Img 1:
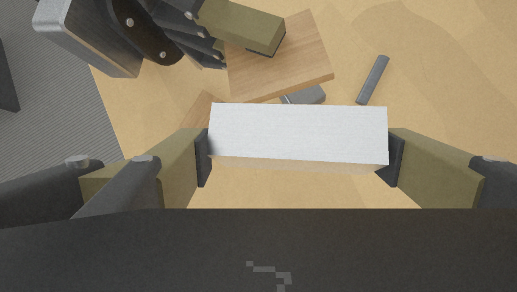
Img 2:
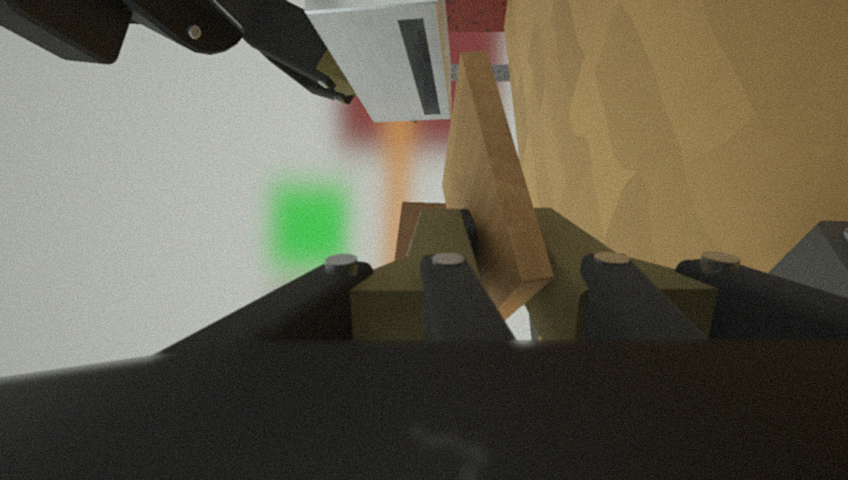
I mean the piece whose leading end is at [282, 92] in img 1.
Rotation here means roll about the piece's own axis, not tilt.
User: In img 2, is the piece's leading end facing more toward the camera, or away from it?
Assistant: Away
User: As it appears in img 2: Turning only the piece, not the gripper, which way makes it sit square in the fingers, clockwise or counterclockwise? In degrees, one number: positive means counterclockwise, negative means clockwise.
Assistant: +3
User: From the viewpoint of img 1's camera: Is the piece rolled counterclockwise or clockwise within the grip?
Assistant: Counterclockwise
